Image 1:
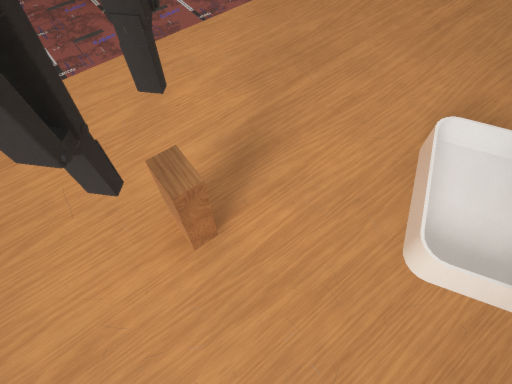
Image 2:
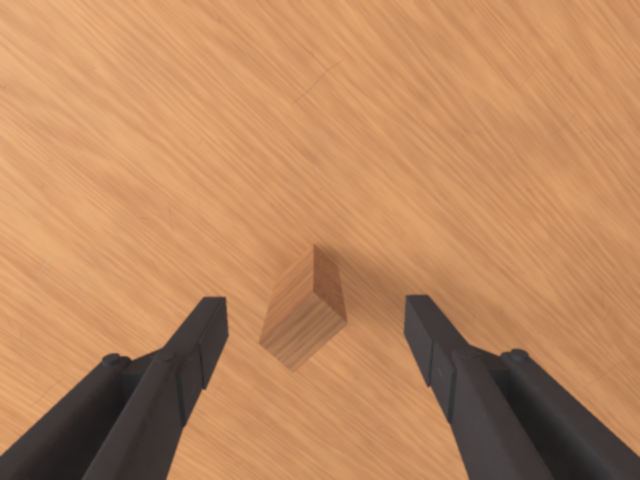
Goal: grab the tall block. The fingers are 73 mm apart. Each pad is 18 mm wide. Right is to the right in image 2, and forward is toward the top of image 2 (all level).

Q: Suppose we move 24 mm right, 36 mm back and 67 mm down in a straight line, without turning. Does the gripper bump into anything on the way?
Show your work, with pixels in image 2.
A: Path of the gripper's tip: (316, 315) to (355, 319)
Height above the table: 113 mm to 46 mm
After 36 mm, a finger hits the tall block at (264, 338).
Answer: Yes.
